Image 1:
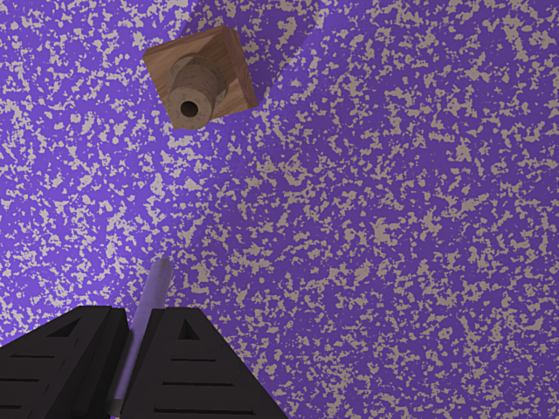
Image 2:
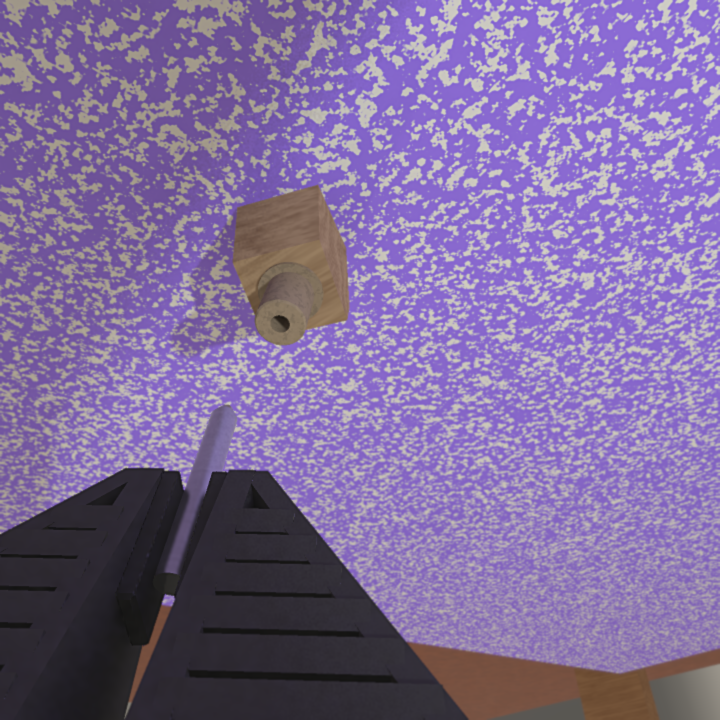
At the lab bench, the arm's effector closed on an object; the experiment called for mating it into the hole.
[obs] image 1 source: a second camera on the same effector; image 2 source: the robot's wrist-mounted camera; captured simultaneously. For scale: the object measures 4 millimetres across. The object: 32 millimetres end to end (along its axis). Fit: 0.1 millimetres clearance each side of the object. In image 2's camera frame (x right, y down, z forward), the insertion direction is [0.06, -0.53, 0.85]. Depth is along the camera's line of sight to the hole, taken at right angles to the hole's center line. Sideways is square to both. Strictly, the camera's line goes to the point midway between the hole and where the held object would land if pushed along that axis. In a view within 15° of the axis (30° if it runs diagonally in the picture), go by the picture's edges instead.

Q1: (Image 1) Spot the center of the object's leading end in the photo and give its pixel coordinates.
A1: (165, 260)

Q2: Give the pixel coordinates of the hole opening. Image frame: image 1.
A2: (189, 109)

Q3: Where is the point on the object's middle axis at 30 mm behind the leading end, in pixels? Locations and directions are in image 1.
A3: (122, 395)

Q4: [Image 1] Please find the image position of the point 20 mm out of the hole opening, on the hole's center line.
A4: (177, 150)

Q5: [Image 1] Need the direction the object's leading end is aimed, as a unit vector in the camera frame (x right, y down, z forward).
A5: [0.03, -0.55, 0.83]

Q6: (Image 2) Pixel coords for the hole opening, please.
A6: (280, 323)

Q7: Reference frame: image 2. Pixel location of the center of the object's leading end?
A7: (227, 408)

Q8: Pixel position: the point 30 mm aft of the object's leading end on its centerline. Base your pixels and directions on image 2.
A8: (175, 568)

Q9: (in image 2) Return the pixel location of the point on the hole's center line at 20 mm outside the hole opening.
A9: (262, 374)

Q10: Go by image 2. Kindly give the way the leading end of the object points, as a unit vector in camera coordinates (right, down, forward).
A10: [0.03, -0.55, 0.83]

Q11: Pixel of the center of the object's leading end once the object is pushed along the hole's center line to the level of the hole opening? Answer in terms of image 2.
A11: (276, 283)

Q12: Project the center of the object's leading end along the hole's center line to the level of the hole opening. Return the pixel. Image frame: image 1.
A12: (193, 145)

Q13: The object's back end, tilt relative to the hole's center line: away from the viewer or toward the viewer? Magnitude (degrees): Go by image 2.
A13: away, 1°

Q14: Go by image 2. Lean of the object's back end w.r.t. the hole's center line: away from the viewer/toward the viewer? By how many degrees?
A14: away, 1°

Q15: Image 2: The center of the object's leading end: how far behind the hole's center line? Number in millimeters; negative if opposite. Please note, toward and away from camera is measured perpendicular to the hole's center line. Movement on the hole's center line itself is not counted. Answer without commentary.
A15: -9

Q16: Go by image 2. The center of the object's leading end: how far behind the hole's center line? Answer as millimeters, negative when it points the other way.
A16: -9

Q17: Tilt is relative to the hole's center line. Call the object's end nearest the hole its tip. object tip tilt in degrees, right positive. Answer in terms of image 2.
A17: -2

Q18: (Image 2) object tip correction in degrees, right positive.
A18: 2

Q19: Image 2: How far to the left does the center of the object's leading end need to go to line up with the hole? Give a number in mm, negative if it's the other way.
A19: -4
